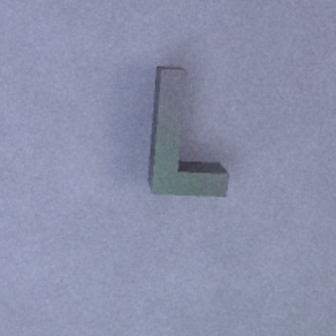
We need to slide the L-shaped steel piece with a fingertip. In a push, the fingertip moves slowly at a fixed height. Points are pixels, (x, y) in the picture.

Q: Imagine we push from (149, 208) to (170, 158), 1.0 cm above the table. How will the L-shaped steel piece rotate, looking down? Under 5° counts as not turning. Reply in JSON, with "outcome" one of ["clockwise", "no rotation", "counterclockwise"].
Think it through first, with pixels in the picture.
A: In the picture, it goes mostly up.
The center of mass is at (175, 145).
The push's line passes through the center of mass.
Pushing up, through the center of mass, slides it with almost no turn.
Answer: {"outcome": "no rotation"}
